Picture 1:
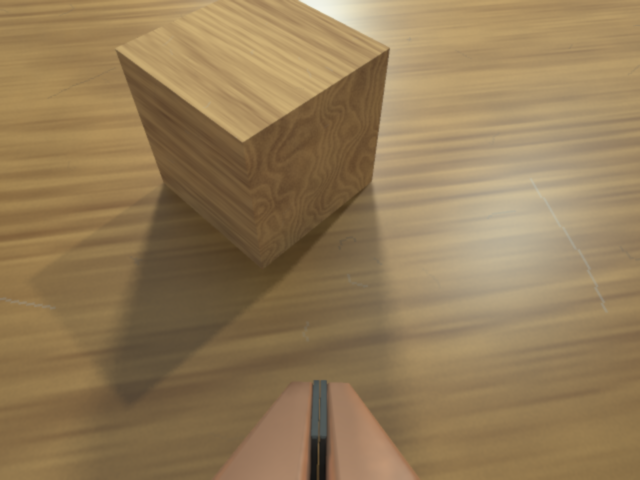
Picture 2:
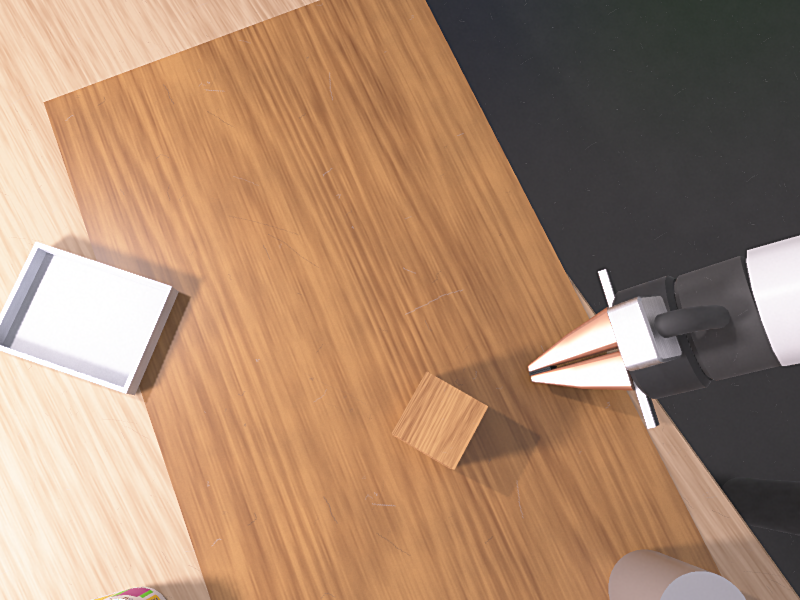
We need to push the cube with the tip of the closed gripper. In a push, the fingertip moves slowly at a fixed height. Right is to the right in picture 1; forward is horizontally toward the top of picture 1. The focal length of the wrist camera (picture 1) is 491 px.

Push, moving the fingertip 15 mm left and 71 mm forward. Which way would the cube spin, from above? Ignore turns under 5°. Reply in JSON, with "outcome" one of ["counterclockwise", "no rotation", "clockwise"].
{"outcome": "clockwise"}
